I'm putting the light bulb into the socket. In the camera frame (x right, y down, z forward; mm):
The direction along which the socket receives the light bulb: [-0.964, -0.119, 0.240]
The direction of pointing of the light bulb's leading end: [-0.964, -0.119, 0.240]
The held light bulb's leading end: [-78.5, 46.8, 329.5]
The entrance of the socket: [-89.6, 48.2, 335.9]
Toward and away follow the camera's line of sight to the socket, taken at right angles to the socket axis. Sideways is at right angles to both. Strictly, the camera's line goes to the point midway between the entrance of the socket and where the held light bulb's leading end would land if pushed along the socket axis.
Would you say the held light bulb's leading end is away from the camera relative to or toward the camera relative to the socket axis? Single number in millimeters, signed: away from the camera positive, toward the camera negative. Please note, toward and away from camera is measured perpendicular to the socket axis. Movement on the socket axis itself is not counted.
-4
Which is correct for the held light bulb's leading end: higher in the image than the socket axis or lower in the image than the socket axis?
Higher
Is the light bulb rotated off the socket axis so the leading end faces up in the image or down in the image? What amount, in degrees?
0°
